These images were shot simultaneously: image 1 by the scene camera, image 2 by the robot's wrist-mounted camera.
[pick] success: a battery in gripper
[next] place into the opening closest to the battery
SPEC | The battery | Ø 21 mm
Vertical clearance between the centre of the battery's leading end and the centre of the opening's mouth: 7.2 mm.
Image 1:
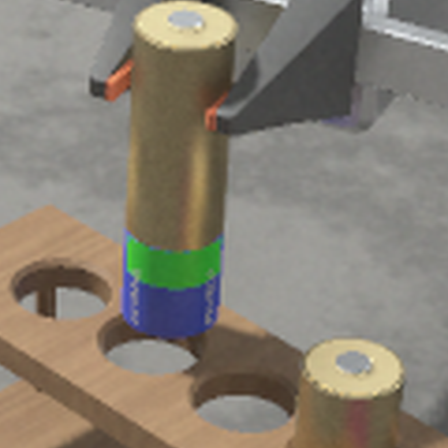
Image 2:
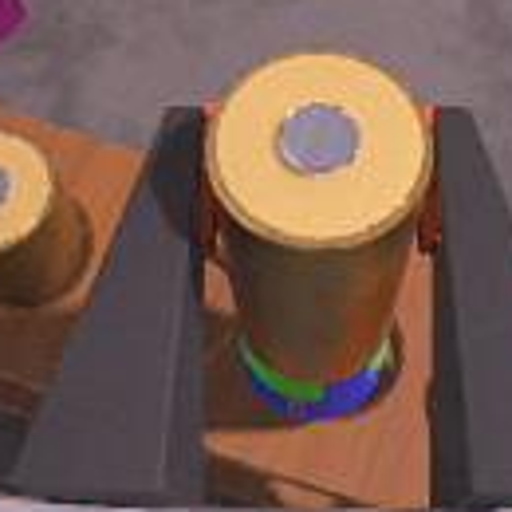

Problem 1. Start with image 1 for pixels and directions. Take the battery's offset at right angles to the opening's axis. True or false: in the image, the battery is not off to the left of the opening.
True

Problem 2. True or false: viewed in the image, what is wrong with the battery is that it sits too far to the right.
True

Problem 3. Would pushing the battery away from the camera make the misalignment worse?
Yes

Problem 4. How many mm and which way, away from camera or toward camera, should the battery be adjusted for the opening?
1.5 mm toward the camera.

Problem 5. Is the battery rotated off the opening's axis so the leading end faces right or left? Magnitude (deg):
0°

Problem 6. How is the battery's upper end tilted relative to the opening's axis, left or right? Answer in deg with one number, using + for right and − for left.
0

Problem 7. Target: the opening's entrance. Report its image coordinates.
(152, 341)

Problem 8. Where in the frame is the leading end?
(169, 311)

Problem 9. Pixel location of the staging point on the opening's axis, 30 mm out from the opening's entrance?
(159, 225)

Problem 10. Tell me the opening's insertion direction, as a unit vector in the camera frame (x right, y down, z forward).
[-0.04, 0.82, 0.57]

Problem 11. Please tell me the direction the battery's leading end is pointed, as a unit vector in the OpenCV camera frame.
[-0.03, 0.83, 0.56]

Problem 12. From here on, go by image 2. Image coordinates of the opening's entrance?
(329, 350)

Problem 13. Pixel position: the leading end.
(313, 354)

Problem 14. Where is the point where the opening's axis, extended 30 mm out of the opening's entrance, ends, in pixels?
(332, 287)

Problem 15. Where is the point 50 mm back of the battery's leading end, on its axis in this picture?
(317, 227)

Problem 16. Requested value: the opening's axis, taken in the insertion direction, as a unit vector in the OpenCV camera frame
[0.00, 0.49, 0.87]

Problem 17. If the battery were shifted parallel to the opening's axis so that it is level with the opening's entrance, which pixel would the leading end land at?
(313, 366)

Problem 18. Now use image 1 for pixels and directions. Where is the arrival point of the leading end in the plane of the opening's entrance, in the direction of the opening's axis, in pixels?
(168, 338)
